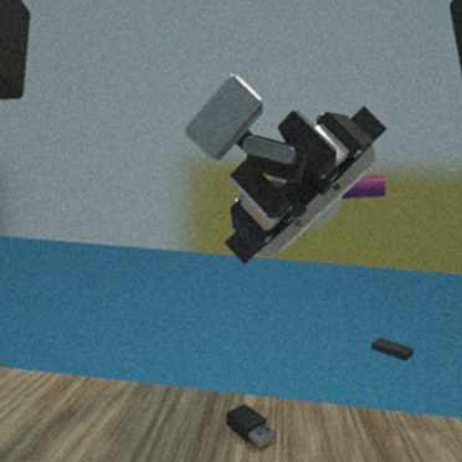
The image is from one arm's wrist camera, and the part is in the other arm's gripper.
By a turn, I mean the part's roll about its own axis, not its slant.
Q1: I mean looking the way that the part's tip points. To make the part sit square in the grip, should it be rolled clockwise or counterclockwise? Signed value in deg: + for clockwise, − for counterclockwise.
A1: -29

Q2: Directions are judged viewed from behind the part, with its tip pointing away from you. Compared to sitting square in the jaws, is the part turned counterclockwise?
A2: No

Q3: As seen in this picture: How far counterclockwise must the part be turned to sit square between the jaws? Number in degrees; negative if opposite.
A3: -29
